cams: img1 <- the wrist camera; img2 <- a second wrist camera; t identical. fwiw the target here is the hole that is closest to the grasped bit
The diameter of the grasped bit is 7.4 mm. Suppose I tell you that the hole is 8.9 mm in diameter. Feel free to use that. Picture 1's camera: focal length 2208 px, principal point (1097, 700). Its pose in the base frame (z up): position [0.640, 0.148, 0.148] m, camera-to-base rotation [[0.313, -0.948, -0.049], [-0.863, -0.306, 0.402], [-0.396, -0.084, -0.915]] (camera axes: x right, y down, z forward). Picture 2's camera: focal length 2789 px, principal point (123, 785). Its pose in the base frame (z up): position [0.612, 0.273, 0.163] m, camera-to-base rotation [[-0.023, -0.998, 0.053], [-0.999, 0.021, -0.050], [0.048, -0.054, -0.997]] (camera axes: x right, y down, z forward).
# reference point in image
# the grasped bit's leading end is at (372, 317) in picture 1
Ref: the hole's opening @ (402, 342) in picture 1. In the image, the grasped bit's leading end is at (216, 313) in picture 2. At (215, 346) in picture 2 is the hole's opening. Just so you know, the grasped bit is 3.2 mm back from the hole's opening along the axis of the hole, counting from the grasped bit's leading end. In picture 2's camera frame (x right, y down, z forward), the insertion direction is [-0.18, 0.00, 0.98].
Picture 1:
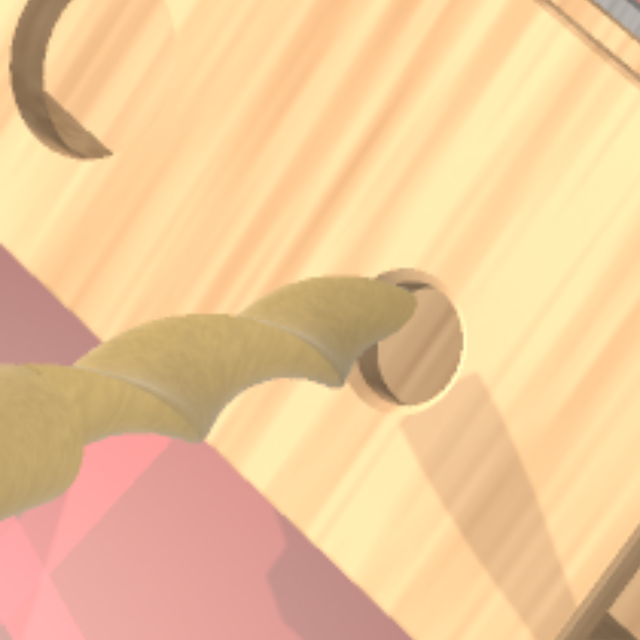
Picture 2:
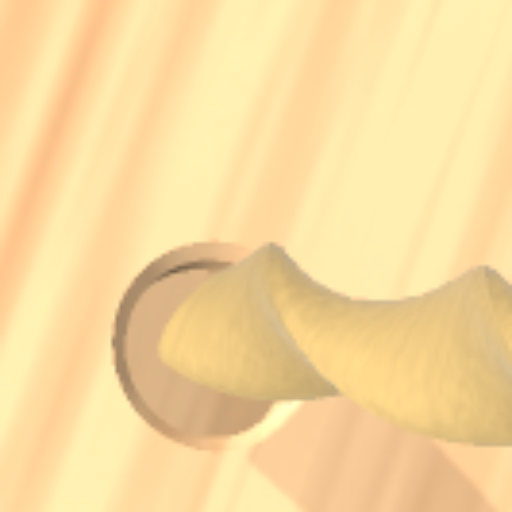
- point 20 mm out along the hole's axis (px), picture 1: (211, 294)
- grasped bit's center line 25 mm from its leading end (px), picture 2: (494, 358)
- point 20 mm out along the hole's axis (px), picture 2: (315, 272)
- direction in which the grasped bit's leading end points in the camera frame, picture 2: [-0.42, -0.22, 0.88]
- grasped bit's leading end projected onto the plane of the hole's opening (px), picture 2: (203, 324)
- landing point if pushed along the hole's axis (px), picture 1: (399, 325)

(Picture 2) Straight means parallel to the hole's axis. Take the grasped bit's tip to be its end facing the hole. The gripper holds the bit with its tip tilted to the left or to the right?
The tip is tilted to the left.

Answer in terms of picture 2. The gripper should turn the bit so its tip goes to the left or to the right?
So the tip goes to the right.

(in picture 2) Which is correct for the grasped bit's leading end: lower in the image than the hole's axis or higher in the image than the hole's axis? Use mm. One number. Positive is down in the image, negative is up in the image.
-1.1

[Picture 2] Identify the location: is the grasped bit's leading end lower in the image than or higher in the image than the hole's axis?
higher

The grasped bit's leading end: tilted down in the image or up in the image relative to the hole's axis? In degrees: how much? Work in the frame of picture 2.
up, 13°

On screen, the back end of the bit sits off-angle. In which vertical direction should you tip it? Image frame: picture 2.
Up

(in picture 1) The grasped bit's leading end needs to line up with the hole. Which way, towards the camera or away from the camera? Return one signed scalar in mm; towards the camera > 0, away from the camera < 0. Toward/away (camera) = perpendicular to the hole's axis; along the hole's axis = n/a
0.6

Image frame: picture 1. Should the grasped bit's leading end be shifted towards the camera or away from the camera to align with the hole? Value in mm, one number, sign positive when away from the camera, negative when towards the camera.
-0.6
